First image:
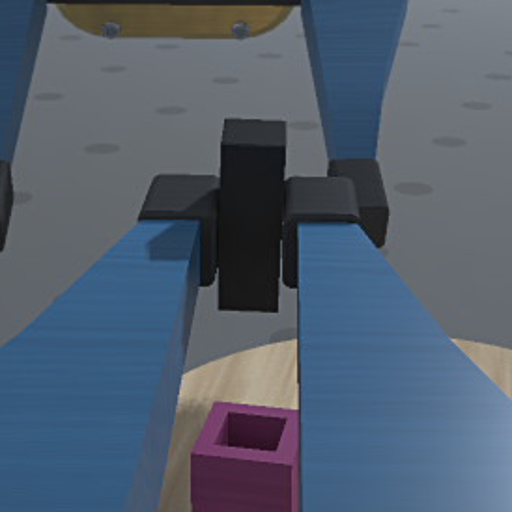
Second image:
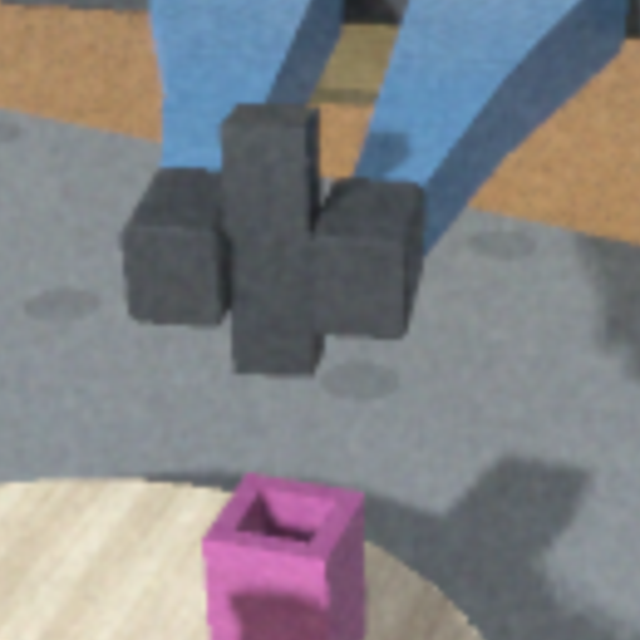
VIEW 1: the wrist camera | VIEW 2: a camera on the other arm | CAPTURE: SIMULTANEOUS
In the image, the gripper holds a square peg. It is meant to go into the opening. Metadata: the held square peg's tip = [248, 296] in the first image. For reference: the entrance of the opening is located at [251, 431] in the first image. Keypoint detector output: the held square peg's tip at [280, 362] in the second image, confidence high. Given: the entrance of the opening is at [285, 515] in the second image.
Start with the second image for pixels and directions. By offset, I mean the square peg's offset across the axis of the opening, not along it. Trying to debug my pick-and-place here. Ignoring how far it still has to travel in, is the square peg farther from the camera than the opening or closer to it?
Closer
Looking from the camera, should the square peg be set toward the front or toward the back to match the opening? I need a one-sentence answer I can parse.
It should be set toward the back.
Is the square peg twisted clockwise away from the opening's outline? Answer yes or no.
No
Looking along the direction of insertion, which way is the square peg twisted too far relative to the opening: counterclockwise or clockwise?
counterclockwise
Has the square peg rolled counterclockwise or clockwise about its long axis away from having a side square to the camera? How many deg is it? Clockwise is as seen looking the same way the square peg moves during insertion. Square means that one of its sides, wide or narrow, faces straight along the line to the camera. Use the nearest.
Can't tell exactly from this view: somewhere between 36° clockwise and 7° clockwise. I'd look again from closer, or from another side.
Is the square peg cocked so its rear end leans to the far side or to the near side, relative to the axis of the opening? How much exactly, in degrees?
Far side, 8°
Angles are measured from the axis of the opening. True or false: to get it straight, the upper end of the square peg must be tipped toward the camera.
True
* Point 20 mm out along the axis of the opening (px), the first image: [252, 305]
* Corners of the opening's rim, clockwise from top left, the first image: [228, 411], [287, 418], [276, 451], [213, 444]
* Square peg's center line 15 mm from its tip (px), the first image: [252, 201]
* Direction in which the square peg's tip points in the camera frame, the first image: [-0.04, 0.89, 0.45]
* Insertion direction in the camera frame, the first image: [-0.01, 0.94, 0.33]
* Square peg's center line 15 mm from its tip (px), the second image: [274, 218]
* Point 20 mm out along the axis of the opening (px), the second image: [279, 355]
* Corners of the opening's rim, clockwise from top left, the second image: [261, 488], [335, 501], [310, 543], [233, 529]
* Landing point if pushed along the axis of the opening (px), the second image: [286, 526]
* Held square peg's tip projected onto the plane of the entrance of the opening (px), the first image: [248, 423]
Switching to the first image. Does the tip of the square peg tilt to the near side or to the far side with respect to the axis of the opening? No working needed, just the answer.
Far side
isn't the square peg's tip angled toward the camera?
no
